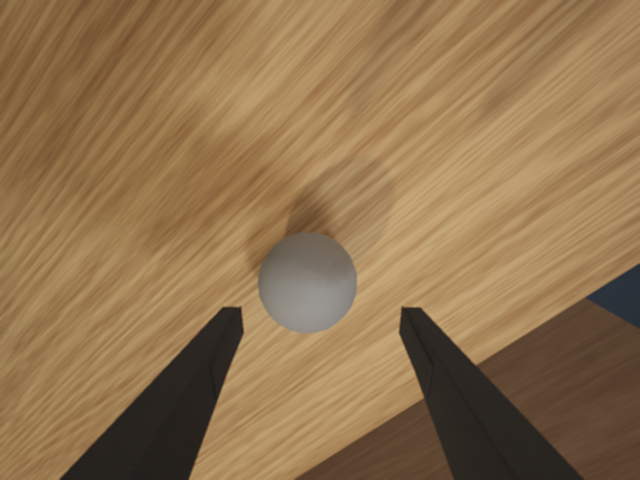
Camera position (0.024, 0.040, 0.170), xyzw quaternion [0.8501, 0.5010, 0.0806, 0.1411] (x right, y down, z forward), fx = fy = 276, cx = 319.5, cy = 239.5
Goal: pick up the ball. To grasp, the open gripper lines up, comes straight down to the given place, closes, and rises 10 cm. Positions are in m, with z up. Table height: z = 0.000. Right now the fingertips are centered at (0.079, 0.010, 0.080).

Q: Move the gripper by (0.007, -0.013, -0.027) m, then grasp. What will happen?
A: It slips out of the fingers as they lift.

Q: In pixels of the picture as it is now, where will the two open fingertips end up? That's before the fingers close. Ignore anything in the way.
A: (243, 307) and (366, 307)
